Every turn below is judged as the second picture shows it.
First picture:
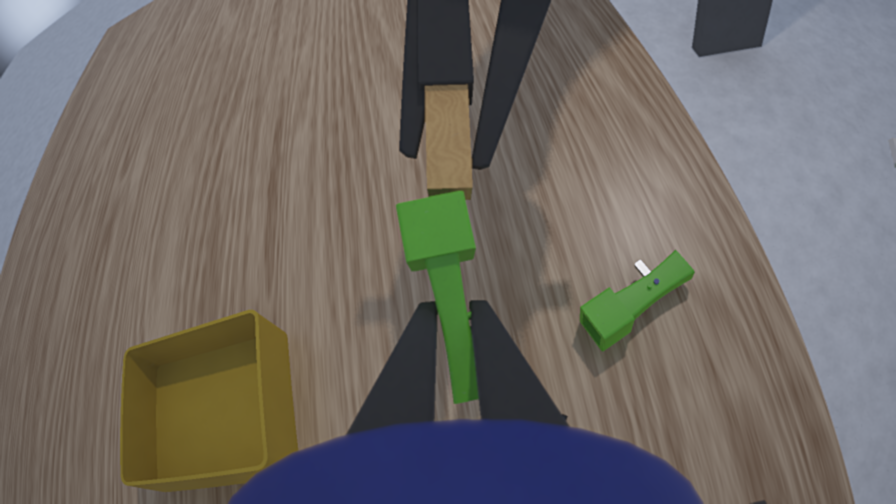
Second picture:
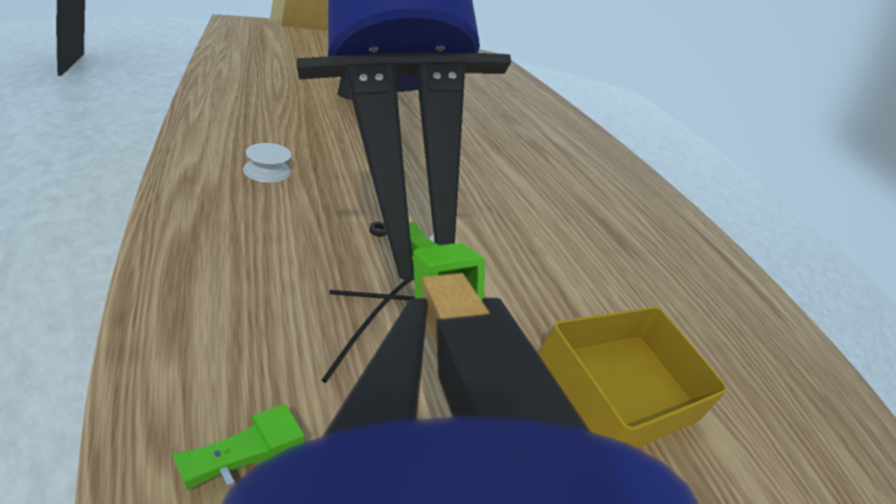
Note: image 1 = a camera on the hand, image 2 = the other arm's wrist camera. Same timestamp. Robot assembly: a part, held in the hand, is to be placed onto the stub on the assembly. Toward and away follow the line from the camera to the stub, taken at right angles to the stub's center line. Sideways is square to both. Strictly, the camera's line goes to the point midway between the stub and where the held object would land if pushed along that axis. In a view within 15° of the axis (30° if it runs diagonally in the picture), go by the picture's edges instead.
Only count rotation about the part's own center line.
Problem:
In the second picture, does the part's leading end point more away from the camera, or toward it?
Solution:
Toward
